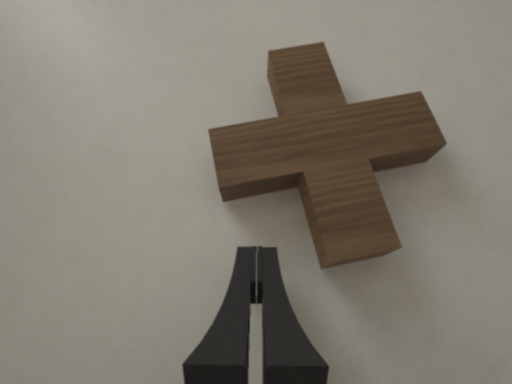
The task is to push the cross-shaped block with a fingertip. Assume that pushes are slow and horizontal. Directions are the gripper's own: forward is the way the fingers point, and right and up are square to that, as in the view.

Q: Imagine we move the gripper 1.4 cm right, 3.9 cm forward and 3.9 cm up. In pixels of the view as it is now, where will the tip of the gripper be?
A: (289, 136)

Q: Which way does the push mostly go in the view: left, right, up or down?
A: up

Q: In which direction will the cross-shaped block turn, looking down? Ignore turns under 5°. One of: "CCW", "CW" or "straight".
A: CW

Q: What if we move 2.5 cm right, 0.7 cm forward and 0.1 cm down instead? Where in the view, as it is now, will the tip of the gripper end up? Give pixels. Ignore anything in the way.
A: (316, 248)
